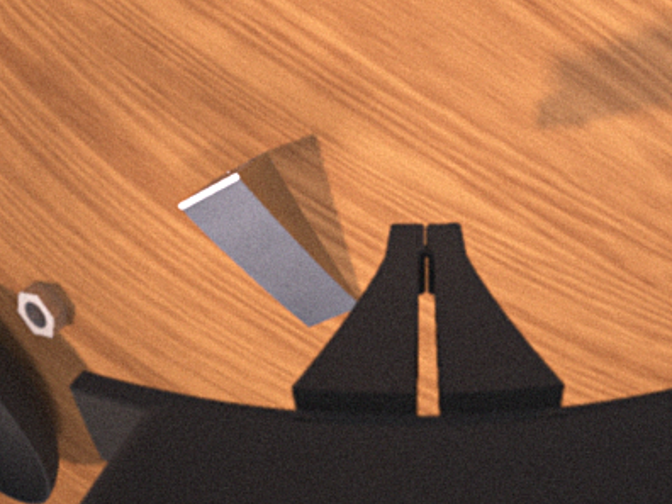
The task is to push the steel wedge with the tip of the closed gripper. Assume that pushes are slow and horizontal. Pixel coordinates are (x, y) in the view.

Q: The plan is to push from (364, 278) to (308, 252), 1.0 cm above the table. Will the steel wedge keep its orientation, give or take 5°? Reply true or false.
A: false
